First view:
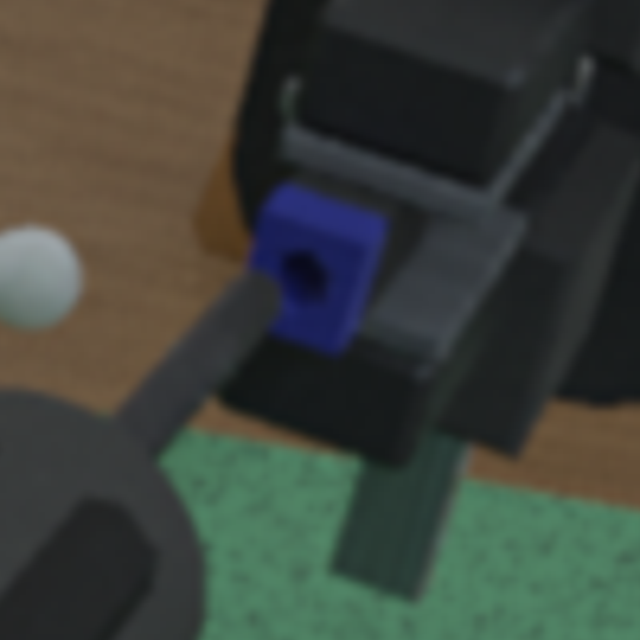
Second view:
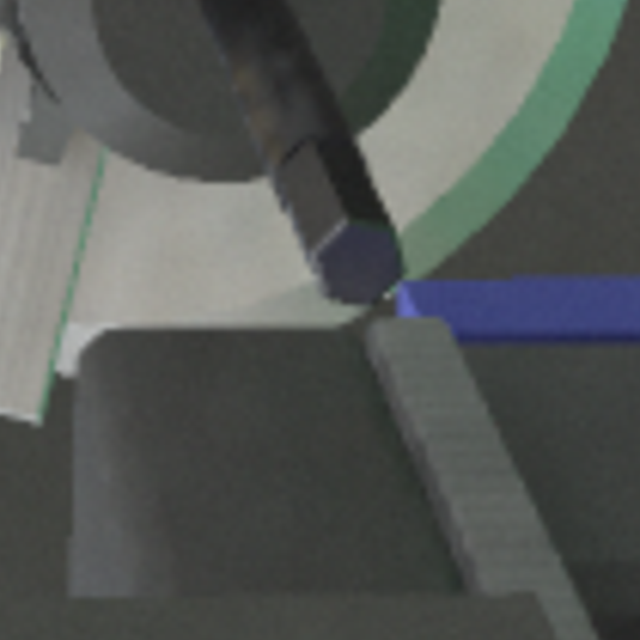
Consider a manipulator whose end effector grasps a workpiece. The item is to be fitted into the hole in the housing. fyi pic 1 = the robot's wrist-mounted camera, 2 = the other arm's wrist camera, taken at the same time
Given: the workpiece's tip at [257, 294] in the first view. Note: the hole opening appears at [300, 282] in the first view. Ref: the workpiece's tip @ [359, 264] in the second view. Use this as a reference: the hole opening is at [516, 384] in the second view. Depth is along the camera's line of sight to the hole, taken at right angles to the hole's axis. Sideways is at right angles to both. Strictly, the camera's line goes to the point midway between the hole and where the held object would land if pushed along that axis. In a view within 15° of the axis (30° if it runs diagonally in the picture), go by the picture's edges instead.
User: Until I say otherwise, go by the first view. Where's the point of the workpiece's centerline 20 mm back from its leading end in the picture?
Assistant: [156, 412]
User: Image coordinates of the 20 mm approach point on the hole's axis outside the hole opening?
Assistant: [210, 390]
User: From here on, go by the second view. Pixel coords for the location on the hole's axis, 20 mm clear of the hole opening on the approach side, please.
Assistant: [424, 204]
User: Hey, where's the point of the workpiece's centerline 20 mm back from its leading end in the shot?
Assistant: [290, 109]
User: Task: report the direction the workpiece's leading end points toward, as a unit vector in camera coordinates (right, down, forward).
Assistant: [0.02, 0.41, -0.91]
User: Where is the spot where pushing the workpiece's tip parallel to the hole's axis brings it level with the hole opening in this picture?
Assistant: [410, 380]
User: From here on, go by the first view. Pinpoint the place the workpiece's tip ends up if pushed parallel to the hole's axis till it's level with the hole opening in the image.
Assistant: [310, 233]
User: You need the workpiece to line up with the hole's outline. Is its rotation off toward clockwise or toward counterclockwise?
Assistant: It's off toward counterclockwise.
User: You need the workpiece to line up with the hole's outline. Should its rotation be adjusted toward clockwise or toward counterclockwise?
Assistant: It should be adjusted toward clockwise.
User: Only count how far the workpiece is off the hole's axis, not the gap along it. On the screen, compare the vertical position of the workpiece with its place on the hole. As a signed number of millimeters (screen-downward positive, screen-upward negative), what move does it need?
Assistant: +3.5 mm
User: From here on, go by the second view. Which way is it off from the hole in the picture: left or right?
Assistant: Left
